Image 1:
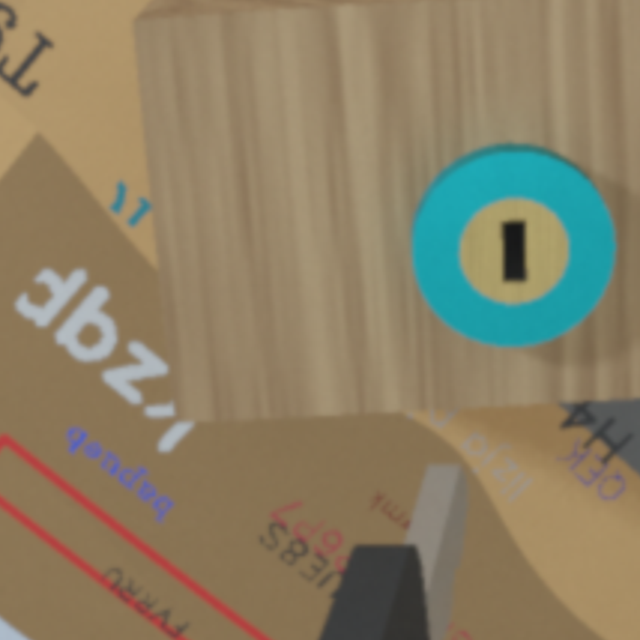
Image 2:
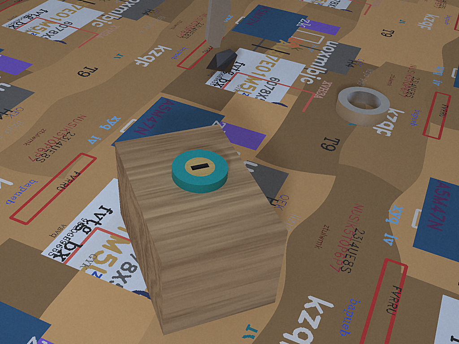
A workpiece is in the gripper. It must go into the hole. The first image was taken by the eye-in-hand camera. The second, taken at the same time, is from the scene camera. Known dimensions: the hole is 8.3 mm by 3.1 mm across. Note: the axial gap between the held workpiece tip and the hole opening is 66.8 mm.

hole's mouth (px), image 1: (514, 251)
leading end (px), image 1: (452, 491)
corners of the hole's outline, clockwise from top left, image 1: (501, 220), (525, 219), (527, 281), (503, 283)
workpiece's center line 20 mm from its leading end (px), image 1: (421, 609)
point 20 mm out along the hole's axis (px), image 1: (529, 303)
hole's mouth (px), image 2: (199, 166)
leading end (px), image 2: (215, 45)
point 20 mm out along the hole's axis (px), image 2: (201, 131)
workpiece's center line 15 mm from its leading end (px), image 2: (219, 10)
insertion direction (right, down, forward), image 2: [-0.06, 0.77, 0.64]
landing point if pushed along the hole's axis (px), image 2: (208, 181)
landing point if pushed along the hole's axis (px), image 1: (427, 257)
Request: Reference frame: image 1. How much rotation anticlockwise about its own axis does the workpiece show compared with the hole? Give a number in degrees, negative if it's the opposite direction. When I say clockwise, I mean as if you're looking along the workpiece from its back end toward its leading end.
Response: 3
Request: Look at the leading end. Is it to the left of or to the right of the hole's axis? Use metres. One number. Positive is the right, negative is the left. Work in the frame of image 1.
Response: -0.0110
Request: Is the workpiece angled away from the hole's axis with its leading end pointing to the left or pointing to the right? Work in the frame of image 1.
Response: right
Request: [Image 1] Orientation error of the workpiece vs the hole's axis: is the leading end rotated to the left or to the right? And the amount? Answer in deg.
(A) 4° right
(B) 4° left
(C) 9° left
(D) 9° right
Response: D
